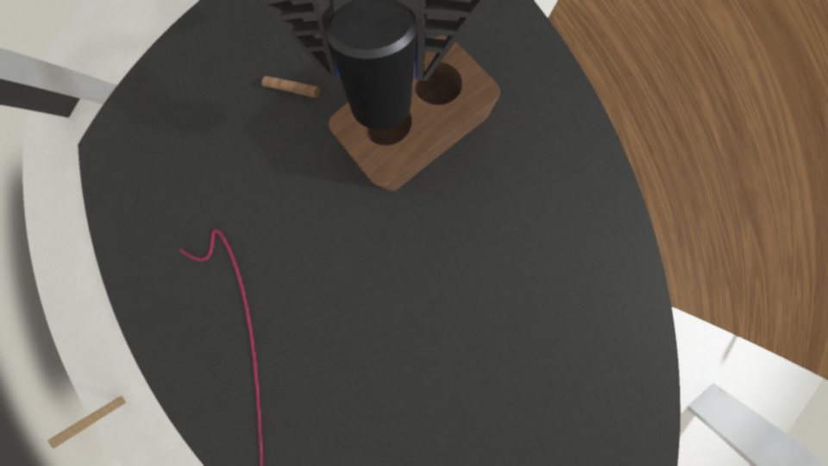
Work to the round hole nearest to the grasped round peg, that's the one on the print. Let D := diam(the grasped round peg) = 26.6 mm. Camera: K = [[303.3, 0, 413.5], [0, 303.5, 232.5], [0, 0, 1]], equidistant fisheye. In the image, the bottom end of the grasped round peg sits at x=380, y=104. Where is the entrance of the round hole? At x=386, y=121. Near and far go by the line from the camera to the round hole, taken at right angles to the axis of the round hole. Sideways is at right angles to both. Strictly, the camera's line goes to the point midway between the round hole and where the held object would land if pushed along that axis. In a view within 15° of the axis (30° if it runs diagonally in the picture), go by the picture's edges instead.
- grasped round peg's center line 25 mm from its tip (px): x=377, y=73
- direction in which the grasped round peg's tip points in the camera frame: [-0.04, 0.07, 1.00]
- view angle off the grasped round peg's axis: 28°
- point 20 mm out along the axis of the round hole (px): x=380, y=109
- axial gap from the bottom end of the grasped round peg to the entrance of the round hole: 32.2 mm
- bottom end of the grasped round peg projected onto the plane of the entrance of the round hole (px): x=391, y=124
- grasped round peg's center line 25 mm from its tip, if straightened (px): x=369, y=81
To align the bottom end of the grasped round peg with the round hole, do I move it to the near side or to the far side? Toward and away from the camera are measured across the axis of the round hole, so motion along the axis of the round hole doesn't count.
far side
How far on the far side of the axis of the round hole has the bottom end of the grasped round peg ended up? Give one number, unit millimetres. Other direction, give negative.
-2.8
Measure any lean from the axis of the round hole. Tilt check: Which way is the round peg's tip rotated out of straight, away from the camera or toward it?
The tip is rotated 4° toward the camera.
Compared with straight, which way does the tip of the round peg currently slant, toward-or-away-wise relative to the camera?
Toward the camera
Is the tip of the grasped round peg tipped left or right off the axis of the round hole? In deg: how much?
9° left
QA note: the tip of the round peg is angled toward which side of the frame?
Left
